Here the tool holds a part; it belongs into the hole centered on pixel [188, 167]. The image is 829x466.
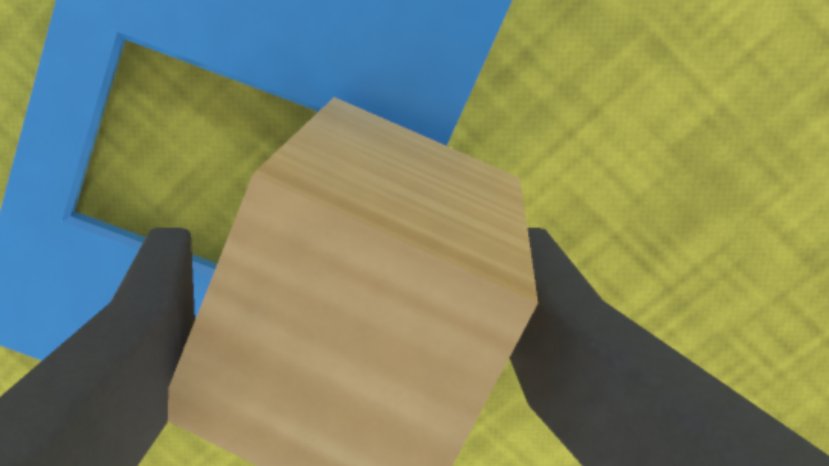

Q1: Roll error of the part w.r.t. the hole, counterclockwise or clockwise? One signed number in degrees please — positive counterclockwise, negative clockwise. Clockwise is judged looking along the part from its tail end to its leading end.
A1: -0.9

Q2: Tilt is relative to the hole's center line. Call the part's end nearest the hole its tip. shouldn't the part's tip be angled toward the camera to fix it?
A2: yes

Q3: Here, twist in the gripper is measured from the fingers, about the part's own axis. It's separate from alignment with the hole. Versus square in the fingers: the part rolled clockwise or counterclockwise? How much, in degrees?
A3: Clockwise, 21.6 degrees

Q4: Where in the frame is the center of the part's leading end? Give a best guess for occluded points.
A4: (386, 223)

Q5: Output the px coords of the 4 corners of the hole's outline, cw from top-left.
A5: (121, 39), (317, 112), (250, 285), (68, 218)

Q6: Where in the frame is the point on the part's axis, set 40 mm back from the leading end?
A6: (348, 327)

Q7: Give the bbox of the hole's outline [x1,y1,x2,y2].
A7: [68, 39, 317, 285]

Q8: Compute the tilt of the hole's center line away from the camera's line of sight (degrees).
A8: 23.3 degrees

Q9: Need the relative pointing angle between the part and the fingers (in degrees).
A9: 16.1 degrees

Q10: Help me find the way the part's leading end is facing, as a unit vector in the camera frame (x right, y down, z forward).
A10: [0.22, -0.21, 0.95]

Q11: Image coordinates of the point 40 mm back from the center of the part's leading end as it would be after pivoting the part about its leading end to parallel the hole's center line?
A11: (392, 361)

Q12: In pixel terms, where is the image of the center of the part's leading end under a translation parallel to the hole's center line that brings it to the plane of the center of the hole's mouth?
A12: (386, 210)
